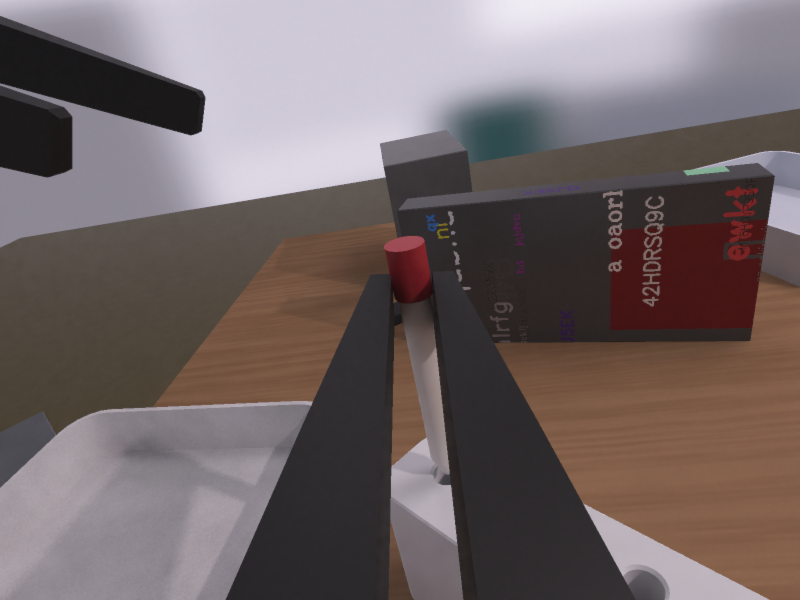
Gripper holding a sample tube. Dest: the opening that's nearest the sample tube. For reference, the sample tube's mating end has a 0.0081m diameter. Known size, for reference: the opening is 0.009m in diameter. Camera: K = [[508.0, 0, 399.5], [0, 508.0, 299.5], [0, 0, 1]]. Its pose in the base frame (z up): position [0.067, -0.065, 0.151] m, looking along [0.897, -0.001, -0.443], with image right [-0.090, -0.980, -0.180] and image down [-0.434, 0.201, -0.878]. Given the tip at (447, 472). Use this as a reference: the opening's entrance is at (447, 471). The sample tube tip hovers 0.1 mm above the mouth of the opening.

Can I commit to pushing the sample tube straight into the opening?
Yes. It's lined up and straight, so guide it straight in.

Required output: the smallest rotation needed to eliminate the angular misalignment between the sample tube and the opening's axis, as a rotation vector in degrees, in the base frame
[0, 0, 0]

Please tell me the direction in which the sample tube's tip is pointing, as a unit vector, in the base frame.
[0.00, 0.00, -1.00]

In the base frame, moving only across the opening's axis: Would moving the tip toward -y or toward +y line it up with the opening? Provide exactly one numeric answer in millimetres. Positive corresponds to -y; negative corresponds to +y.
0.0

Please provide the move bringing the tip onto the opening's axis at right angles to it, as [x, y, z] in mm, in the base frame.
[0.3, 0.0, 0.0]
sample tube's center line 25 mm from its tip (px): (435, 406)
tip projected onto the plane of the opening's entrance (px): (447, 472)
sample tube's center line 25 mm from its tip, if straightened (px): (435, 406)
